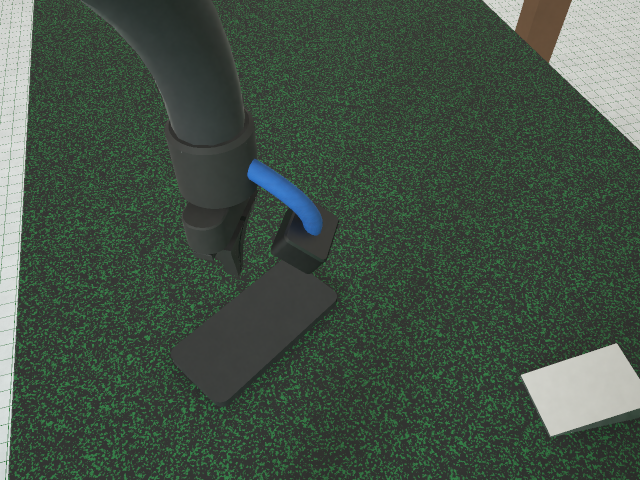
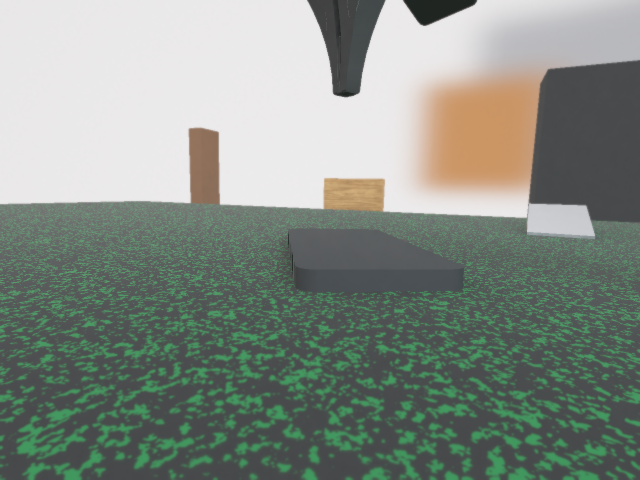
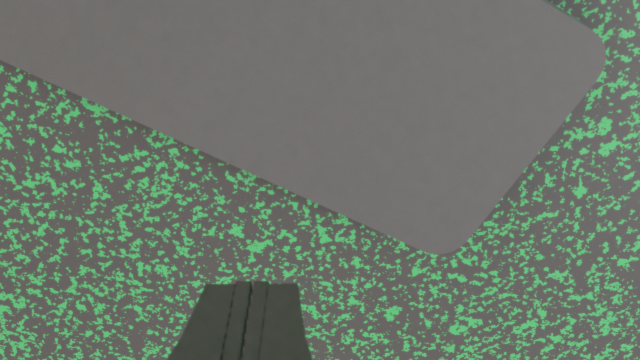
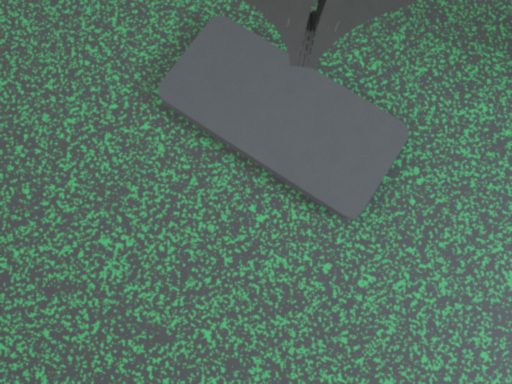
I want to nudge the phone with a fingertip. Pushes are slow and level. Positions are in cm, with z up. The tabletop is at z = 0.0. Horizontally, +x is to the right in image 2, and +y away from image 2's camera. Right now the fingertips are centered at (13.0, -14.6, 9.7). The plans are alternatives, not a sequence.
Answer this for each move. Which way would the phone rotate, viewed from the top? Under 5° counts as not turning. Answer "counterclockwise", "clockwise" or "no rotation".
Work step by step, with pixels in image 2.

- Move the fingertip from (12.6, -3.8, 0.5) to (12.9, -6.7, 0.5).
Center of mass: (350, 249)
Path: (330, 231) to (334, 235)
The line of the push goes through the center of mass.
That leaves almost no lever to turn it.
Answer: no rotation

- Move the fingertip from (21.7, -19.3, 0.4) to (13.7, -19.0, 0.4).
Center of mass: (350, 249)
Path: (525, 273) to (361, 268)
Looking along the push, its line passes 5.4 cm left of the center of mass.
Pushing on the left turns it clockwise.
Answer: clockwise
